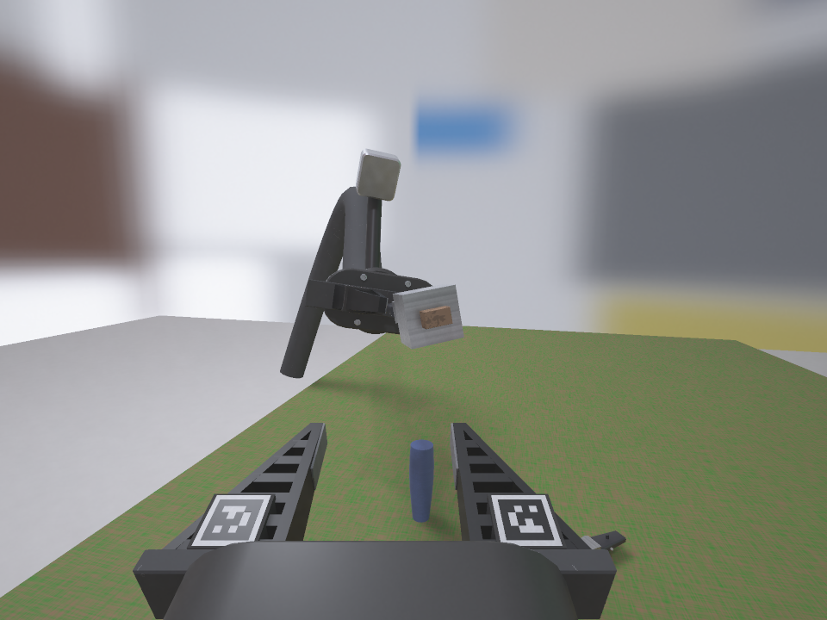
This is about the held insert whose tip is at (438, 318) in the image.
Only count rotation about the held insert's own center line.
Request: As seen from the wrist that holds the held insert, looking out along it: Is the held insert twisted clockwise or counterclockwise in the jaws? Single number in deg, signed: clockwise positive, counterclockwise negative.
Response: 19
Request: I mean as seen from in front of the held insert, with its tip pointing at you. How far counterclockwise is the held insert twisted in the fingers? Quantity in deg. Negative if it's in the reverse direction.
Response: 19
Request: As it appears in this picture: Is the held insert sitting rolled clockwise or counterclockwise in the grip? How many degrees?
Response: counterclockwise, 19°
